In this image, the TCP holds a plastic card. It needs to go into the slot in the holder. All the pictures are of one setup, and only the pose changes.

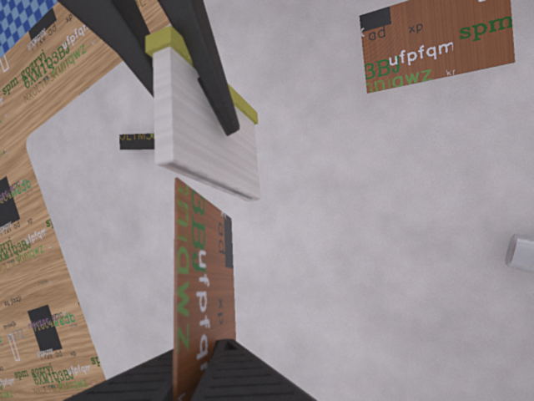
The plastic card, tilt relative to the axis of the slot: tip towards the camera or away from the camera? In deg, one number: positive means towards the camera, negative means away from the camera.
-1
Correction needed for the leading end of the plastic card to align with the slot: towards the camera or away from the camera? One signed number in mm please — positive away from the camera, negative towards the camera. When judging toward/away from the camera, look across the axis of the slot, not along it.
5.5
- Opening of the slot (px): (219, 186)
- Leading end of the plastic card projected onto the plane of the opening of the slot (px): (208, 182)
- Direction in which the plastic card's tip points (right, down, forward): [-0.06, -0.96, 0.26]
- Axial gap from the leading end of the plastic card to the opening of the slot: 7.0 mm

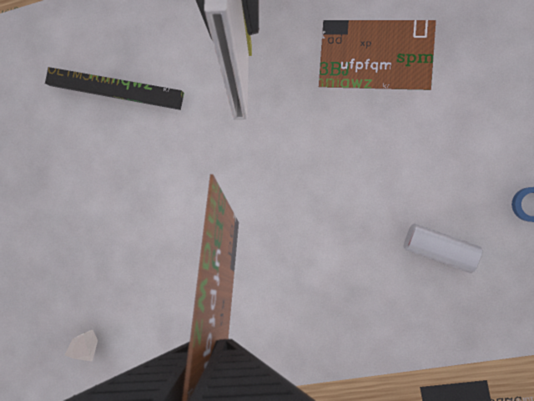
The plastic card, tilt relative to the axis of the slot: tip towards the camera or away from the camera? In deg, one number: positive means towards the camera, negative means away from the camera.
1
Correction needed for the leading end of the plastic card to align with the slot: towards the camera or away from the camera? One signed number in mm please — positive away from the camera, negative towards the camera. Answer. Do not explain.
-3.9
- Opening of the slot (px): (230, 77)
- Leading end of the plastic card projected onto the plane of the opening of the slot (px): (231, 84)
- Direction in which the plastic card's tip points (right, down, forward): [0.07, -0.96, 0.29]
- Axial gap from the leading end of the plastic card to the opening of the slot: 46.0 mm
